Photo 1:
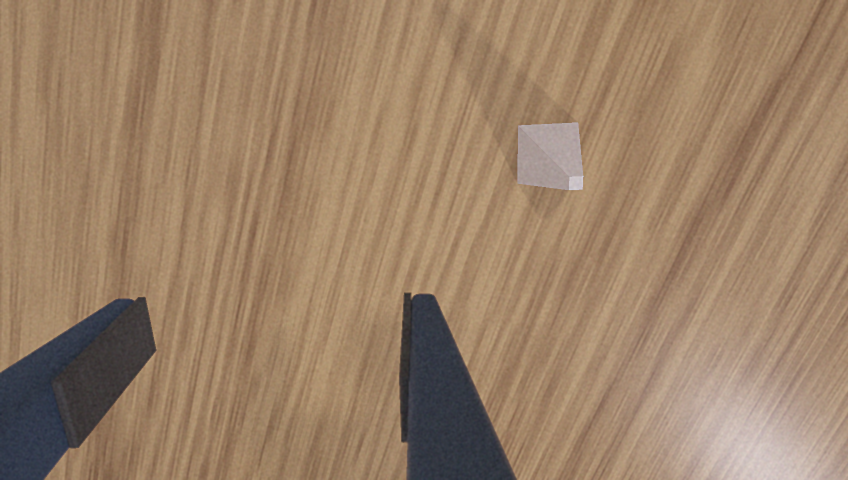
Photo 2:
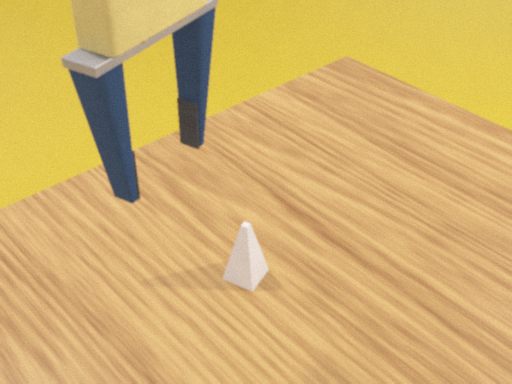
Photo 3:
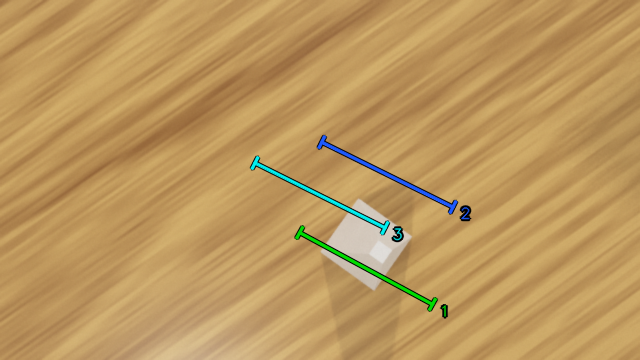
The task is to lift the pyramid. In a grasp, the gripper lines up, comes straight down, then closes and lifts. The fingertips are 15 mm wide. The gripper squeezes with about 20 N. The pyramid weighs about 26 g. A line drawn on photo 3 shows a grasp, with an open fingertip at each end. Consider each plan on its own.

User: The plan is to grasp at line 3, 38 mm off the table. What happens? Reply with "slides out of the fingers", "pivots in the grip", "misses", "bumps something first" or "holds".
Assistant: bumps something first

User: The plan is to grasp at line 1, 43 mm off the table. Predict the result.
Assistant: It's held firmly, and lifts cleanly.

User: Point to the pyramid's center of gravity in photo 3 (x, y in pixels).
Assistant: (369, 246)
